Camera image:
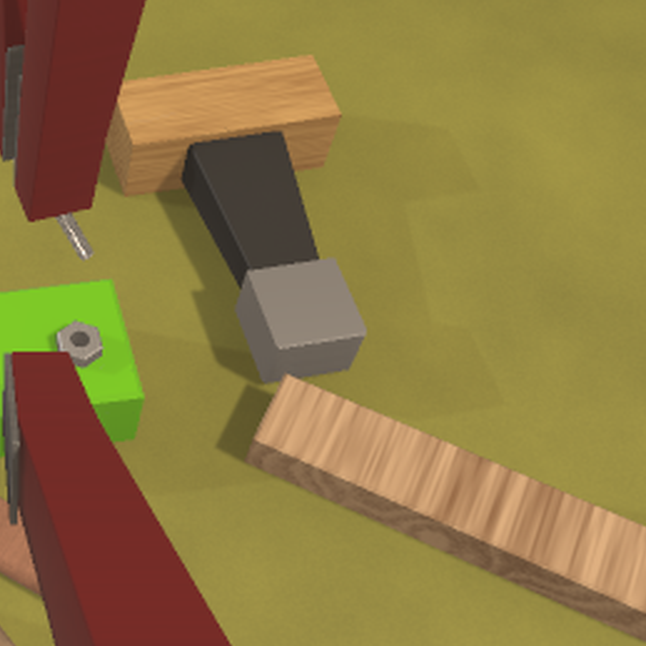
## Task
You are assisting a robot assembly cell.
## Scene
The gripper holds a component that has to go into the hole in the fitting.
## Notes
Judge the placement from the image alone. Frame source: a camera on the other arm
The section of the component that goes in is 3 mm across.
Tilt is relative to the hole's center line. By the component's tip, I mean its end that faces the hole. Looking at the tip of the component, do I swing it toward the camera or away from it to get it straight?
Away
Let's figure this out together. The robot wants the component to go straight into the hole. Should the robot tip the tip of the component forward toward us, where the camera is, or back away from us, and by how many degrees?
Back away from us, 6 degrees.
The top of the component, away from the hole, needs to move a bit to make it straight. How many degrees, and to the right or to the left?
29° to the right
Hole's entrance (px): (80, 339)
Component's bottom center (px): (86, 254)
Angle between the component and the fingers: 29°
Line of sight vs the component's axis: 51°
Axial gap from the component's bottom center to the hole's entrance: 29 mm
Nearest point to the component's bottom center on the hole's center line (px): (92, 253)
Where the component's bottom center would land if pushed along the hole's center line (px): (74, 340)
